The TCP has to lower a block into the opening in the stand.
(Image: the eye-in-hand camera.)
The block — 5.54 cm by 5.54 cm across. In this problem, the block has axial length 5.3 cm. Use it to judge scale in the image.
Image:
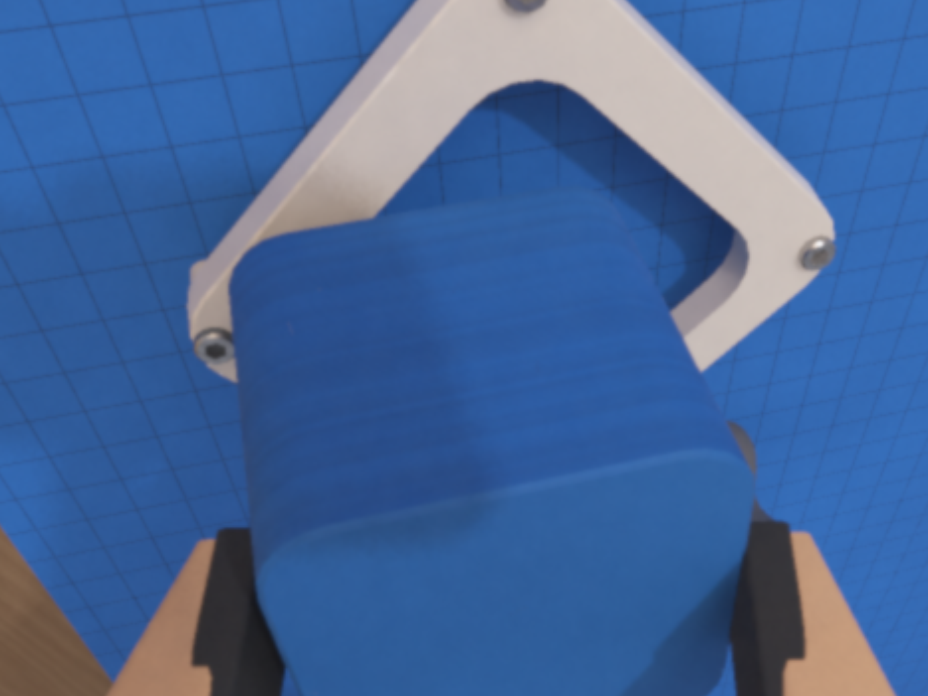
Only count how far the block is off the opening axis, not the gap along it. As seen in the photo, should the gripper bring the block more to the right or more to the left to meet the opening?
It should bring it more to the right.
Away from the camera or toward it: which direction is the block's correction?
Toward the camera.
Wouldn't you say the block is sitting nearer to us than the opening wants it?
No
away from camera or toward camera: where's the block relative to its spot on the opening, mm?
away from camera, 1.7 mm
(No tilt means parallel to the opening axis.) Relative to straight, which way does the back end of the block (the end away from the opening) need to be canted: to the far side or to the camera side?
Far side
